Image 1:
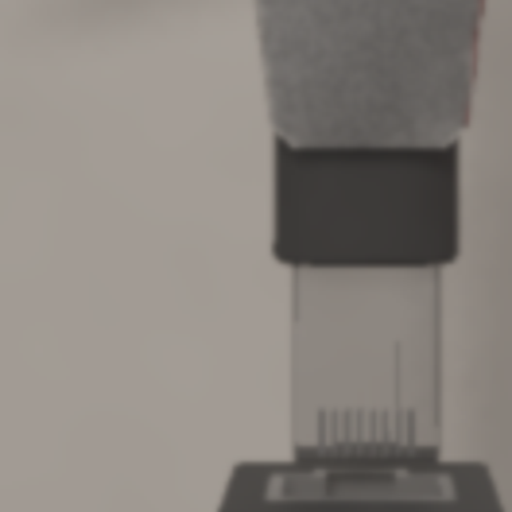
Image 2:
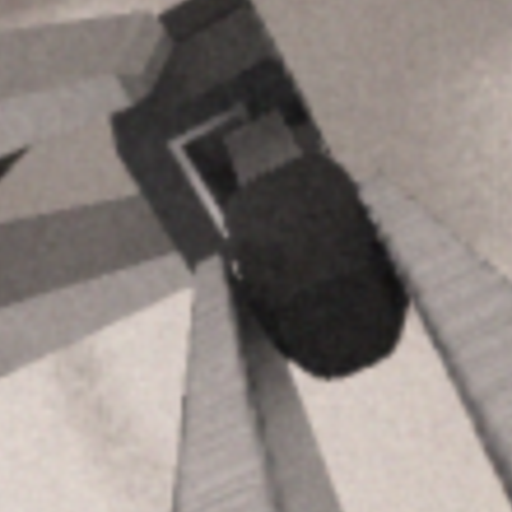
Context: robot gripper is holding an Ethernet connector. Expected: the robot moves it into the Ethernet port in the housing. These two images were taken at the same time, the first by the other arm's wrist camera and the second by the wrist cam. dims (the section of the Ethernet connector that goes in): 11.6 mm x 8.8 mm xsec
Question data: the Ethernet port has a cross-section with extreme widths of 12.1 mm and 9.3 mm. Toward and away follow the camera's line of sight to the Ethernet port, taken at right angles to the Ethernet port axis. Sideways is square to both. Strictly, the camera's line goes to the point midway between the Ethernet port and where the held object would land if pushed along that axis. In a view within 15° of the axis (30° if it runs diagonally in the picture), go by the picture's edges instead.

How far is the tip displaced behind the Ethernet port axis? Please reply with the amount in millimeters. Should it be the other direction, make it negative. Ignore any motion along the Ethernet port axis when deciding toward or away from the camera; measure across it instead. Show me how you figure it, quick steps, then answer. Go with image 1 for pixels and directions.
Image 1: tip at (366, 454), Ethernet port at (360, 487)
Image 2: tip at (273, 162), Ethernet port at (233, 171)
Let g be the gap along the axis, d the offset away from image 1's camera, and s the offset to the right in image 1
s ≈ 0.4 mm
In image 1 it looks 2.5 mm out along the axis: 0.98 g + 0.2 d = 2.5
In image 2 it looks 4.4 mm across the axis (right is positive): 0.99 d + 0.17 s = 4.4
Solving: g = 1.7 mm, d = 4.4 mm
Answer: 4.4
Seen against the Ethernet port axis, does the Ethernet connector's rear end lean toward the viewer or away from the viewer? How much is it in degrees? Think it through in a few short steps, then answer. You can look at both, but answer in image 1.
If it were straight, the Ethernet connector would be seen about 80° from end-on
It's seen about 80° from end-on
Its rear end leans 80 - 80 = 0°
Answer: 0 degrees
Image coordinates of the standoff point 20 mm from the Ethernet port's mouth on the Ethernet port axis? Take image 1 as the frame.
(360, 221)
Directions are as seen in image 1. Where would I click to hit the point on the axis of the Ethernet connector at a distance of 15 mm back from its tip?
(366, 260)
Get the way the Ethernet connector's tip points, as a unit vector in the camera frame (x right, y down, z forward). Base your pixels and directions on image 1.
[0.00, 0.99, -0.16]
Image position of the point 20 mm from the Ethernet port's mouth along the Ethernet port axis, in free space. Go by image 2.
(263, 256)
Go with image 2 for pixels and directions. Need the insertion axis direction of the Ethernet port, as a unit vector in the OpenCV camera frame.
[0.03, -0.53, 0.84]
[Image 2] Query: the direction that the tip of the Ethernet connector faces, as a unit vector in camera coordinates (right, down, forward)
[0.03, -0.53, 0.84]
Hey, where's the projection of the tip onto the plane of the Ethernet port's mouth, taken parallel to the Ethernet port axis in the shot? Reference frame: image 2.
(270, 155)
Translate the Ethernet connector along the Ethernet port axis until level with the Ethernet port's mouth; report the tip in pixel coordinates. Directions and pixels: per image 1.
(366, 475)
